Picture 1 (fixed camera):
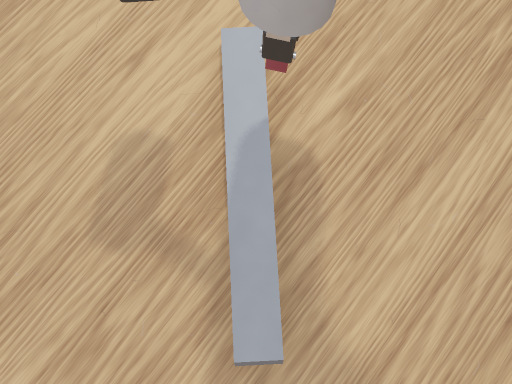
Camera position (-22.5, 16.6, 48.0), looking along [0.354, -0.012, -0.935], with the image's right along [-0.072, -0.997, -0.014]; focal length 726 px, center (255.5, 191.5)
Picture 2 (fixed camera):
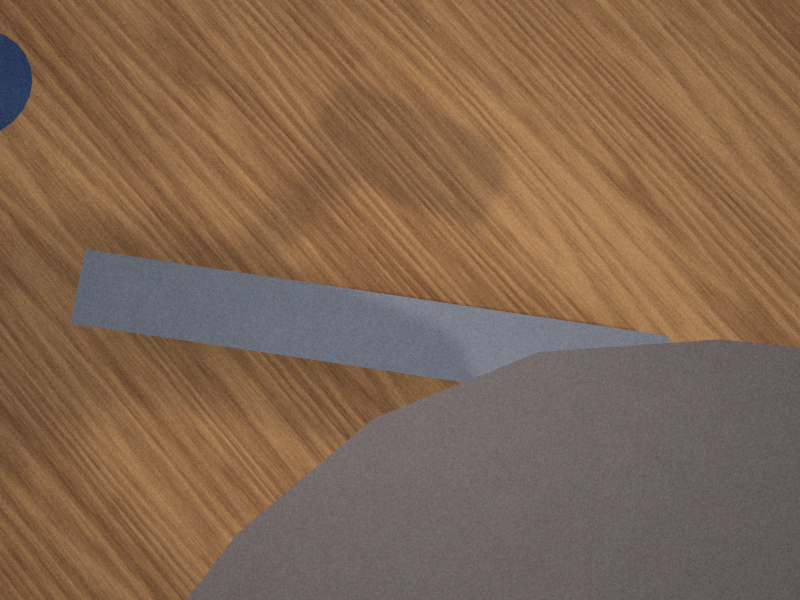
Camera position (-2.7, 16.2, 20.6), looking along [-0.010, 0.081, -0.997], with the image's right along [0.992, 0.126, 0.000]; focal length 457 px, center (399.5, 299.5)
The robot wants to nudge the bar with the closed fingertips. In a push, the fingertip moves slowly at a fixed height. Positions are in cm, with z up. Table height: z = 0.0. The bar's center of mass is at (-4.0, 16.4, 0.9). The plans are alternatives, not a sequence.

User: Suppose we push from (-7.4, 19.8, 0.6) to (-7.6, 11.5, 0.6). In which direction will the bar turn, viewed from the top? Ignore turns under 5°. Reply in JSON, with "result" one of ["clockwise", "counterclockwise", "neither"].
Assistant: {"result": "counterclockwise"}

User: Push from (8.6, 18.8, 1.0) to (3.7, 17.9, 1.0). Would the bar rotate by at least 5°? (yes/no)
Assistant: no

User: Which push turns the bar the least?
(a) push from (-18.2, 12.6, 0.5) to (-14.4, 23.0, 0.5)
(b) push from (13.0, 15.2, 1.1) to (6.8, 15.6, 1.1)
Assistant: (b)

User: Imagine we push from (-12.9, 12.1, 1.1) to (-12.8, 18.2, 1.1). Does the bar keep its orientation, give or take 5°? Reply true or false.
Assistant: false
